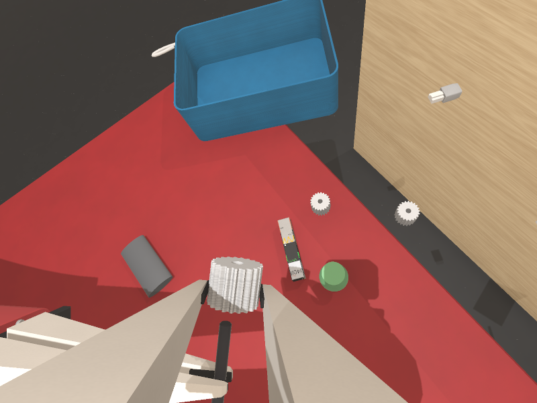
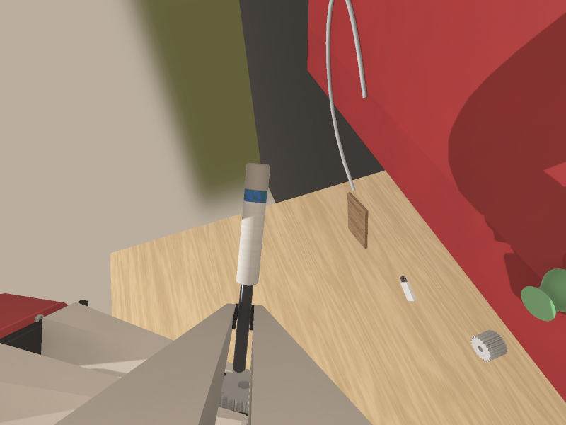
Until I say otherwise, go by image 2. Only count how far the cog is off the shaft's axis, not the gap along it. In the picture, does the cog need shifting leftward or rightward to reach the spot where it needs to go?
It needs shifting leftward.
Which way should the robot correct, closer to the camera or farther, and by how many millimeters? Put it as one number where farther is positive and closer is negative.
-2 mm
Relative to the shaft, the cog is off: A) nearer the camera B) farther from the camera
B
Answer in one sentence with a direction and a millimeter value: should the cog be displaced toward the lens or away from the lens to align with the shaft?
It should be displaced 2 mm toward the lens.
